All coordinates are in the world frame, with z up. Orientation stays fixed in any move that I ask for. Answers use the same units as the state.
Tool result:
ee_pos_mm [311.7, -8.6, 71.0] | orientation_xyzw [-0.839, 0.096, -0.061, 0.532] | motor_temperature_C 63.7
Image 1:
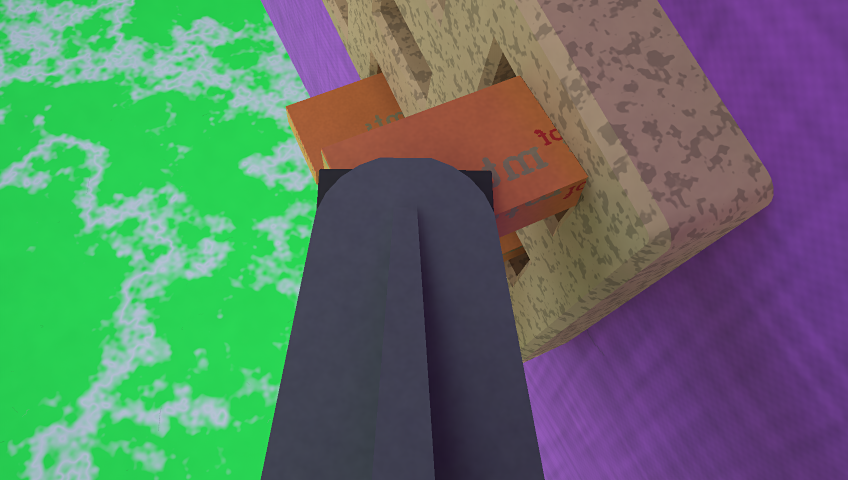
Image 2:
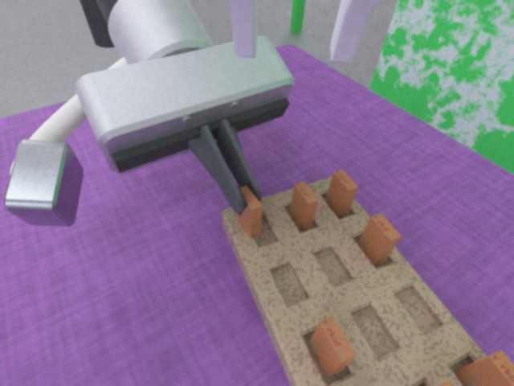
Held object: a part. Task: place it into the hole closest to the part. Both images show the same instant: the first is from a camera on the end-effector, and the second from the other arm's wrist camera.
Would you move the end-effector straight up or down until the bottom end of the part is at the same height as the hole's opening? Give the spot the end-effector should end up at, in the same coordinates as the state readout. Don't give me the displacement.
[311.7, -8.6, 70.9]
